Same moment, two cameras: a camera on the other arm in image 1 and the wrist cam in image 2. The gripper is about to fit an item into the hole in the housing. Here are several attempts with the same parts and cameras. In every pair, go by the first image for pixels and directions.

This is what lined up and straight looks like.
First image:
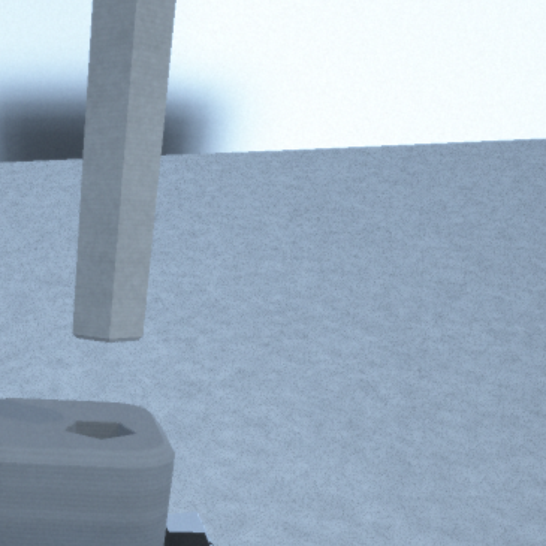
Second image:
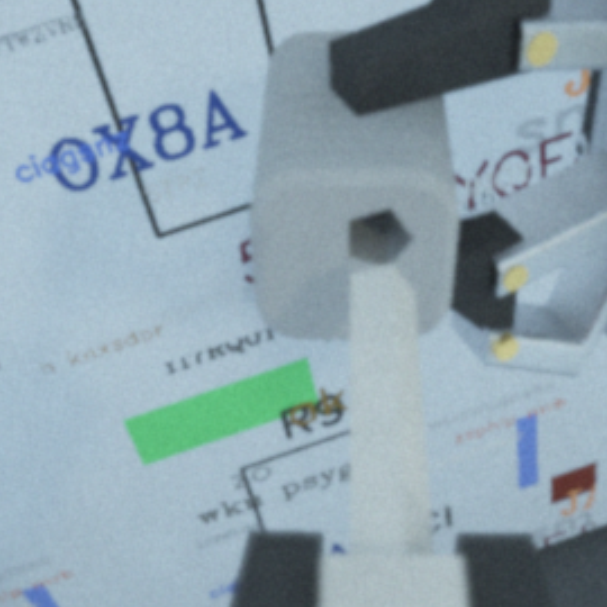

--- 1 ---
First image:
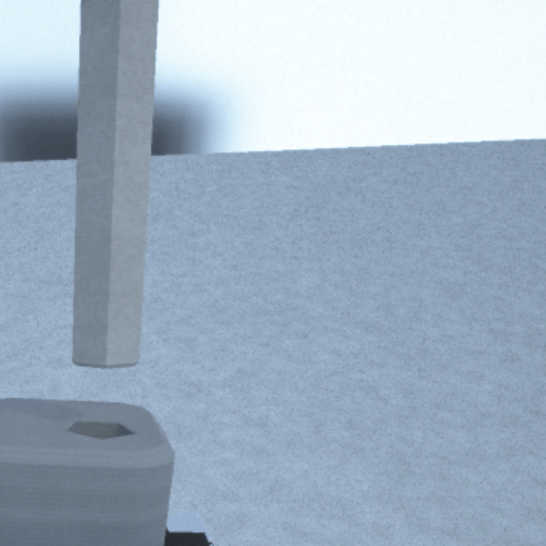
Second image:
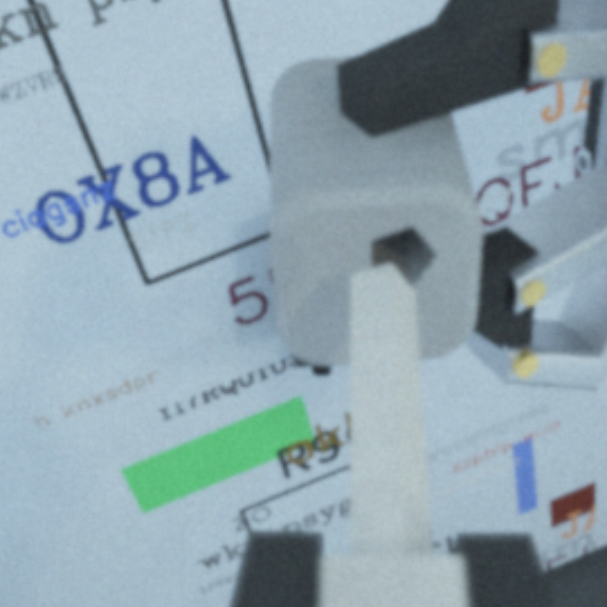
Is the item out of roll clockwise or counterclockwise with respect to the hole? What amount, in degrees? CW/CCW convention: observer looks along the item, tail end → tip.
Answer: clockwise, 2 degrees

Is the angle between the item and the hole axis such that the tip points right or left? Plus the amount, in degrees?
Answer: right, 2 degrees

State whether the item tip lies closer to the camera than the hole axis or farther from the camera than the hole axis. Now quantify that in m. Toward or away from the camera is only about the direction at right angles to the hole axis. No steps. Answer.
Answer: farther, 0.003 m

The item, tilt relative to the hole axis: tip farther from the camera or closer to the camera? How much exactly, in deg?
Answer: closer, 3 degrees
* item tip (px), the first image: (104,365)

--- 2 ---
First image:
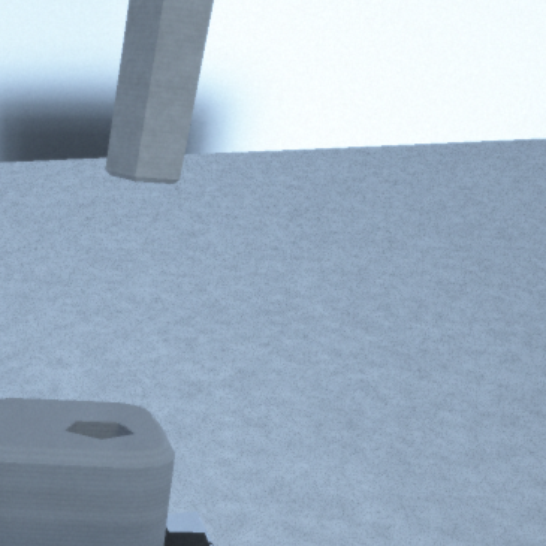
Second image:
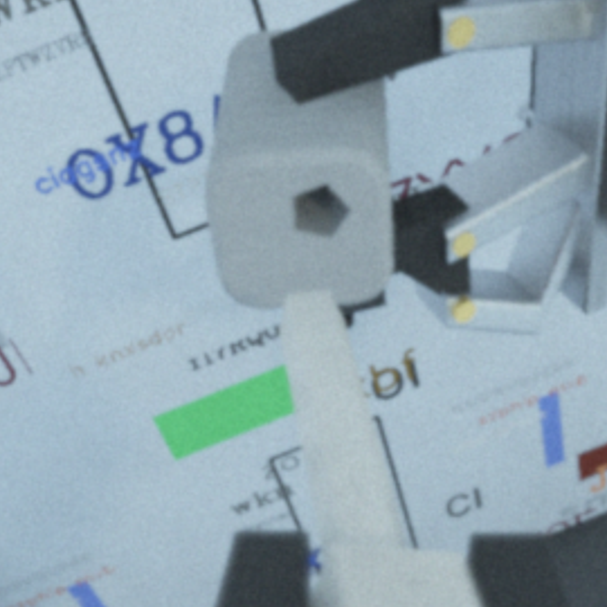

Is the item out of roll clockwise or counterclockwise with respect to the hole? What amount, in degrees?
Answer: clockwise, 19 degrees

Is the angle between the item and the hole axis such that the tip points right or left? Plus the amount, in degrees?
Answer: left, 5 degrees

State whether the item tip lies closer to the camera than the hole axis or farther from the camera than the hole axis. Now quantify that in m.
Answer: farther, 0.001 m

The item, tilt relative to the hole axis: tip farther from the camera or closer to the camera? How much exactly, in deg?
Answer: farther, 9 degrees
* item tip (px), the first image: (143,178)

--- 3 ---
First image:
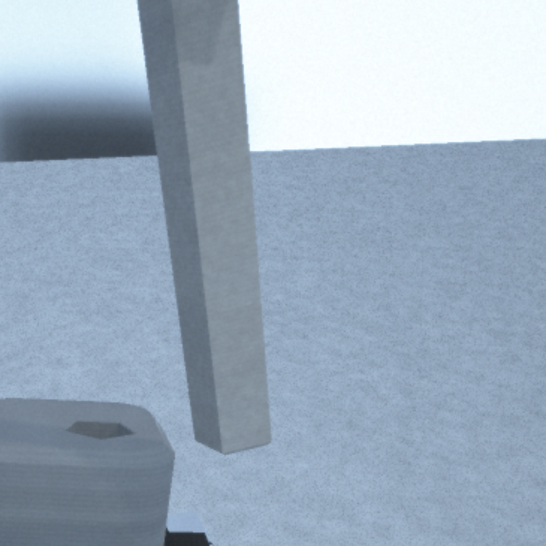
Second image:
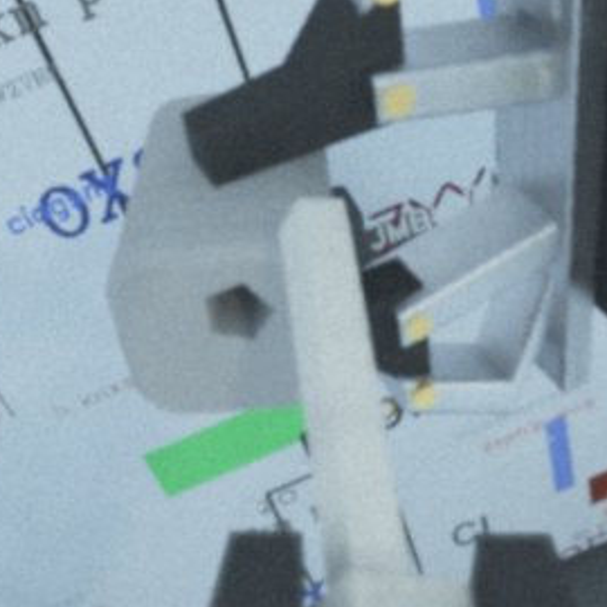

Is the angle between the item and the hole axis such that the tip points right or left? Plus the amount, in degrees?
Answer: right, 14 degrees

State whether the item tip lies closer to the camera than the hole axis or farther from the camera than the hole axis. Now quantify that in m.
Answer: closer, 0.009 m

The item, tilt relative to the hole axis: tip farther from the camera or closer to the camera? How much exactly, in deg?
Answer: farther, 9 degrees
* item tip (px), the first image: (236,439)

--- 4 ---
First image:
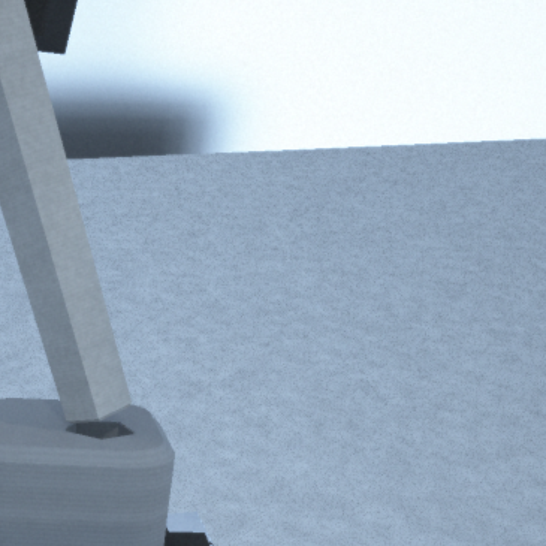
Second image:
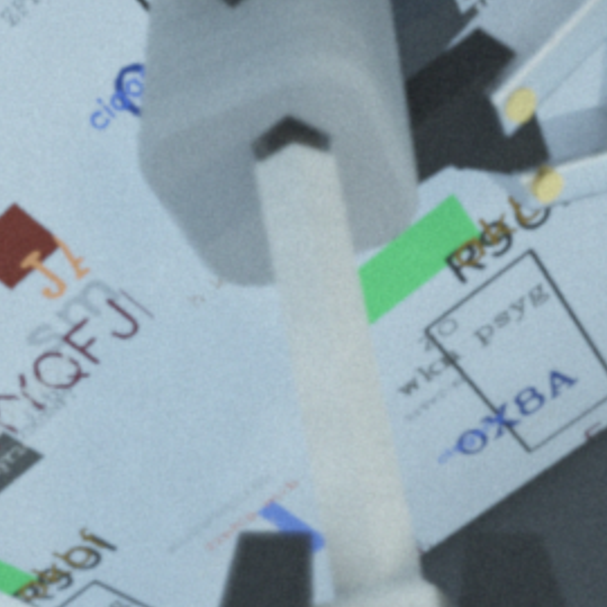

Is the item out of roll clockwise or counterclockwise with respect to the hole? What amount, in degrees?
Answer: clockwise, 4 degrees

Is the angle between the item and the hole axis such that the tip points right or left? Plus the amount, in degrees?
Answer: right, 20 degrees
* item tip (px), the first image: (100,413)

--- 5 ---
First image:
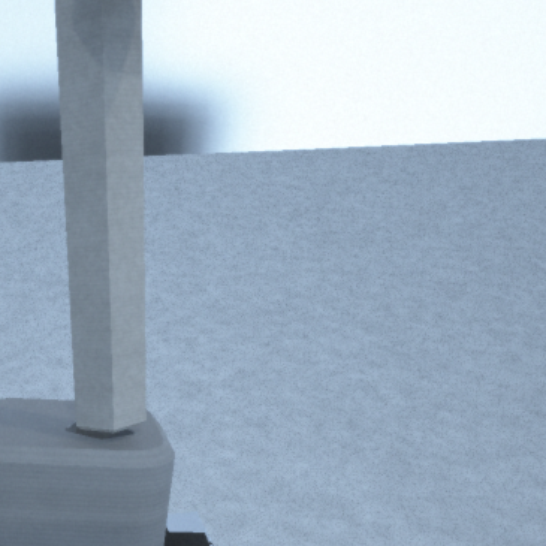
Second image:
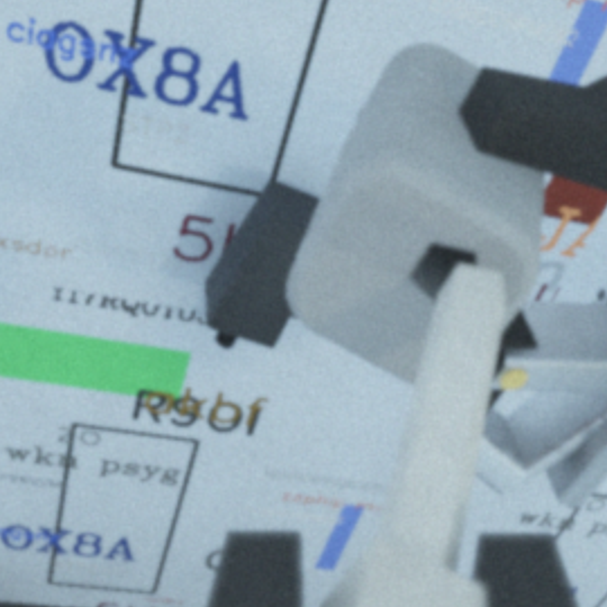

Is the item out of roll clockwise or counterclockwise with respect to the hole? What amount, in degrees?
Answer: counterclockwise, 2 degrees

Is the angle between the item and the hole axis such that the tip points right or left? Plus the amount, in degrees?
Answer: right, 6 degrees

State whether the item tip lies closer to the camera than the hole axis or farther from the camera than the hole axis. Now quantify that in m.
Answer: closer, 0.004 m

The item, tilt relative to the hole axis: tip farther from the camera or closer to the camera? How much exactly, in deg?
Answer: farther, 1 degree
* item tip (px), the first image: (110,424)
